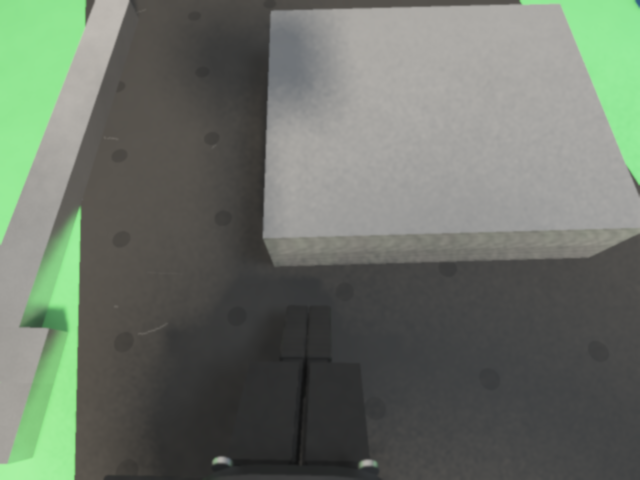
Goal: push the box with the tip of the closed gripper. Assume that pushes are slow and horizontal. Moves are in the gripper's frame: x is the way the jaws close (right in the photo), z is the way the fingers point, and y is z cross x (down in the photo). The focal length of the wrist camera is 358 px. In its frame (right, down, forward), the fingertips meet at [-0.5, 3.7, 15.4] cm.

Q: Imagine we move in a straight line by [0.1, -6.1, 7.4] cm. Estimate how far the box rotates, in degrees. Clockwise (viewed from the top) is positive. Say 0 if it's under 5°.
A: 27
